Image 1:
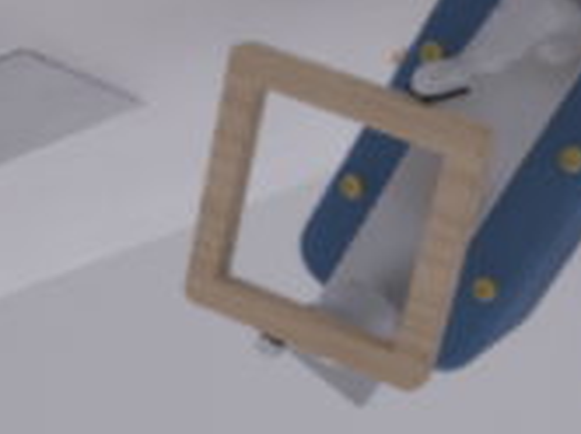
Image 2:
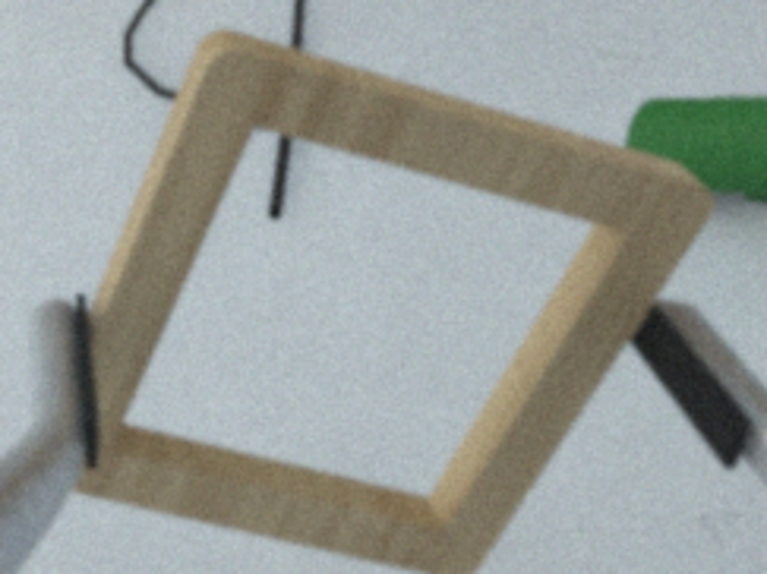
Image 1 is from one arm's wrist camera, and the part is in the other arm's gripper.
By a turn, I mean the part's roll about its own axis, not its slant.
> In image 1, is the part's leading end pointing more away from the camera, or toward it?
Toward
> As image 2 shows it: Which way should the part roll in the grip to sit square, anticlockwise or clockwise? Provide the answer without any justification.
Anticlockwise
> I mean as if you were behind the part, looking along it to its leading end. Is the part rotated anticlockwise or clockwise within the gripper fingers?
Clockwise
